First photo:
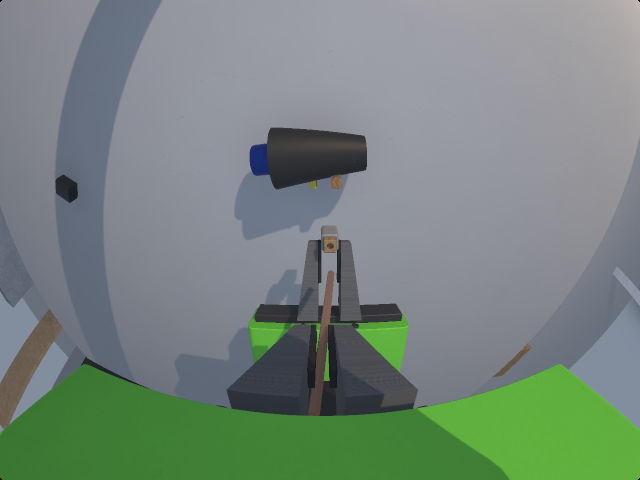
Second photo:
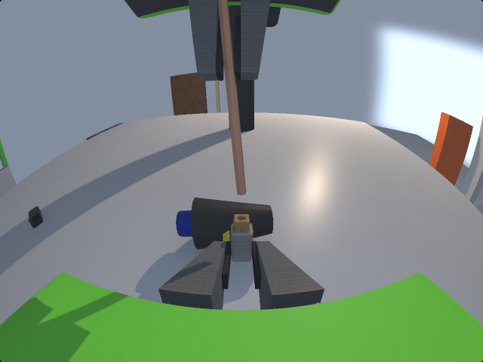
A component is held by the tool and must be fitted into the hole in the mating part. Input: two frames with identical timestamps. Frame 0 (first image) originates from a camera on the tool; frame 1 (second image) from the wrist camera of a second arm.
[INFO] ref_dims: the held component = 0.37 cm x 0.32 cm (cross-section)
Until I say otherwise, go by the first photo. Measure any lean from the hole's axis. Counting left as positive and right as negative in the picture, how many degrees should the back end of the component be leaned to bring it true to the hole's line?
-5.4°
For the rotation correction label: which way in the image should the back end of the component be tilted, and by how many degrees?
Right, 5.4°
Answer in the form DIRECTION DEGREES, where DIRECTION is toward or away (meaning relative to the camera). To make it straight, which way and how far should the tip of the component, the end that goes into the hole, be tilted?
away 3.1
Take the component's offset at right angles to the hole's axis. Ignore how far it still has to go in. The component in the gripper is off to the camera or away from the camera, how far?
Away from the camera, 8 mm.
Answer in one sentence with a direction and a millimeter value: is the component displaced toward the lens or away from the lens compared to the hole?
It is displaced 8 mm away from the lens.
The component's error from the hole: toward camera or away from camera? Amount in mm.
Away from camera, 8 mm.
